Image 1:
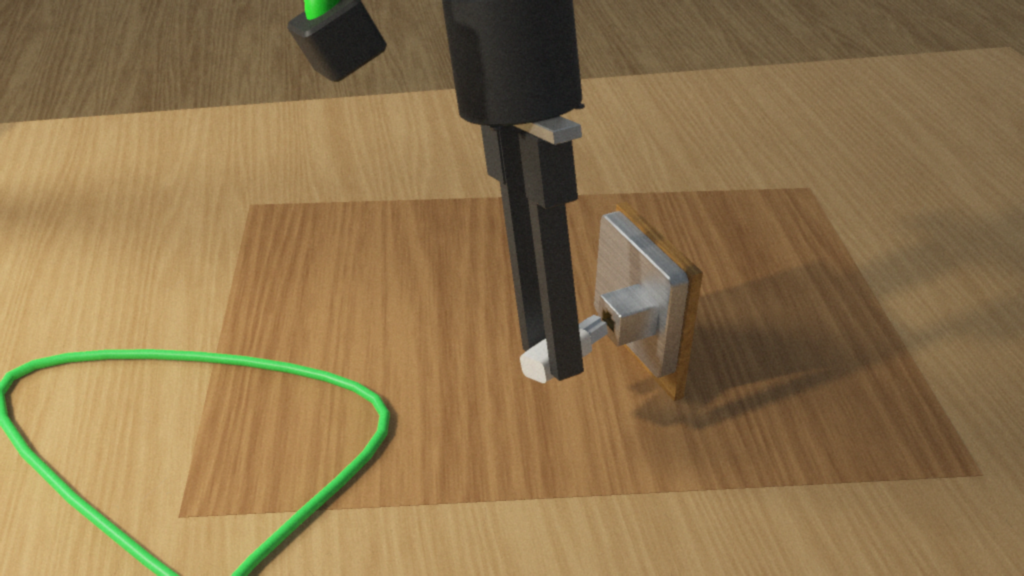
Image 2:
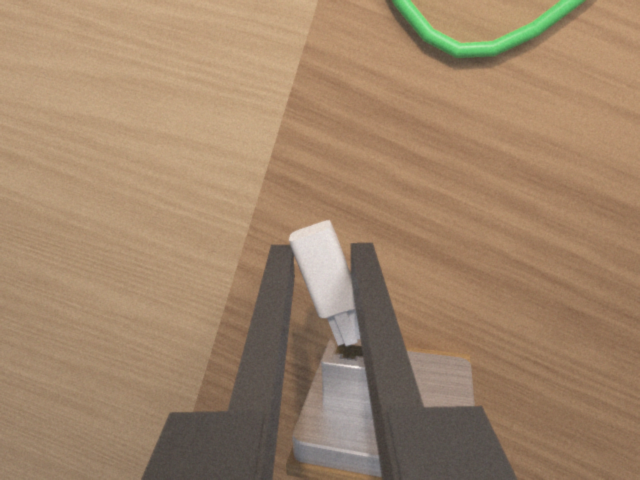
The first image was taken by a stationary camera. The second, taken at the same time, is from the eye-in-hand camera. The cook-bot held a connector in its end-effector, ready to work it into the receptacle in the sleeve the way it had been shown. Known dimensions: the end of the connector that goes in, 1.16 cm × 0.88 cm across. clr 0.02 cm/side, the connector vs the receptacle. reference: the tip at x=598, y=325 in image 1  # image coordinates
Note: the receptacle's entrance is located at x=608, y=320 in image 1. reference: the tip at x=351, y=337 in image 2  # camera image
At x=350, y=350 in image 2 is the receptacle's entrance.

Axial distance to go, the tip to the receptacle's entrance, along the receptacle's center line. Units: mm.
6 mm

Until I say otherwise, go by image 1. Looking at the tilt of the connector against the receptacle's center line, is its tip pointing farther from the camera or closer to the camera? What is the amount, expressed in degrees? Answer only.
farther, 14 deg

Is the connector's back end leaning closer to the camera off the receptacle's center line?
yes

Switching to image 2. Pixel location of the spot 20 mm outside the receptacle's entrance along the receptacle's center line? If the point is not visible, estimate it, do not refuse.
x=350, y=308

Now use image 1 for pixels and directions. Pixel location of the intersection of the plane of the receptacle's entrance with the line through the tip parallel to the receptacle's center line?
x=608, y=322

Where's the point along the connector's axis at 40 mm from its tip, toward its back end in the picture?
x=545, y=360

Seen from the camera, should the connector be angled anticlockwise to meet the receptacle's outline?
No

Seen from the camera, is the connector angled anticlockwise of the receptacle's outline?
Yes

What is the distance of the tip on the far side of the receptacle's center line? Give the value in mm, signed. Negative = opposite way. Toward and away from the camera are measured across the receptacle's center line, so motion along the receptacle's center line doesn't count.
1

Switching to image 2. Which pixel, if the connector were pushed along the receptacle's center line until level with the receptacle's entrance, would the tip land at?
x=351, y=348

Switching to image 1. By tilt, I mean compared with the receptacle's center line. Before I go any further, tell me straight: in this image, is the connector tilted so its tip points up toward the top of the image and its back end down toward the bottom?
Yes

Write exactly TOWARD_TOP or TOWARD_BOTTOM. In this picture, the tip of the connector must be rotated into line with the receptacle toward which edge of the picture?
TOWARD_BOTTOM

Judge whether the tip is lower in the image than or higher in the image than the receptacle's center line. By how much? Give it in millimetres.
lower, 1 mm

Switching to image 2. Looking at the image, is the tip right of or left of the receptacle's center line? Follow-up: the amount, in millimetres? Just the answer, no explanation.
0 mm
